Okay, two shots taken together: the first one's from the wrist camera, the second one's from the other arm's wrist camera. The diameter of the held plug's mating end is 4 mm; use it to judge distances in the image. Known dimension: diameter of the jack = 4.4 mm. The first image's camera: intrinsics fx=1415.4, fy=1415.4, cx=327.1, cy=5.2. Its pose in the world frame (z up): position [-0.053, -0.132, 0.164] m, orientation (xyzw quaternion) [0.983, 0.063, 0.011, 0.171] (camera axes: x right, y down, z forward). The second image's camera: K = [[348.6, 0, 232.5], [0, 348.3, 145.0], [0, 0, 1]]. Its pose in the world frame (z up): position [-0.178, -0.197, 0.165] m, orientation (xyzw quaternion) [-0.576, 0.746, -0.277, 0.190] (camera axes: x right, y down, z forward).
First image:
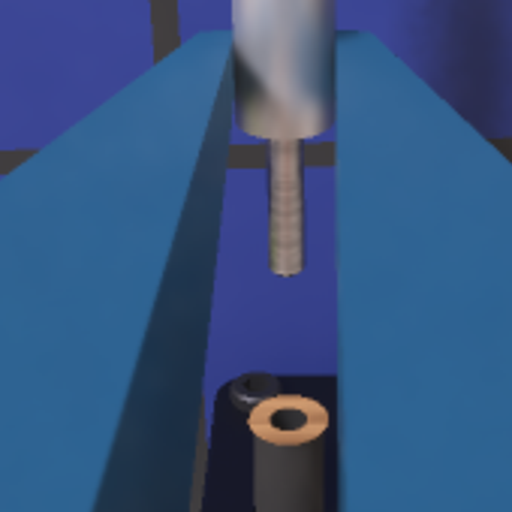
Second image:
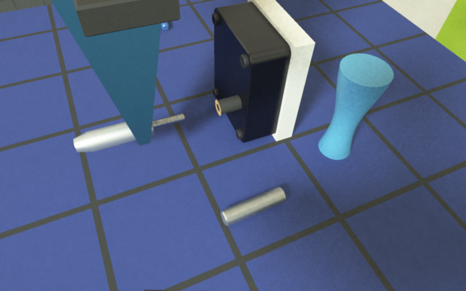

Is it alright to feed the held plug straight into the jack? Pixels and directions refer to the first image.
Yes. It's lined up and straight, so slide it straight in.
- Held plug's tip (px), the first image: (286, 270)
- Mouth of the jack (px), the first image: (288, 419)
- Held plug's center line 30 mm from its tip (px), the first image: (284, 10)
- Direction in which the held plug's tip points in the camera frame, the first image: [0.00, 0.94, 0.34]
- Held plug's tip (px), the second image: (184, 116)
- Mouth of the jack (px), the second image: (218, 107)
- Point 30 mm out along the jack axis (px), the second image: (165, 121)
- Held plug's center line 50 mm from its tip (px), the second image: (88, 142)
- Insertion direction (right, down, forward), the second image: [0.92, -0.28, 0.27]
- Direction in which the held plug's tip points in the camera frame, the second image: [0.92, -0.28, 0.27]
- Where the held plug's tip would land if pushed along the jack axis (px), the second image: (218, 107)
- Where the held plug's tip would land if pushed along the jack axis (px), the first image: (288, 419)
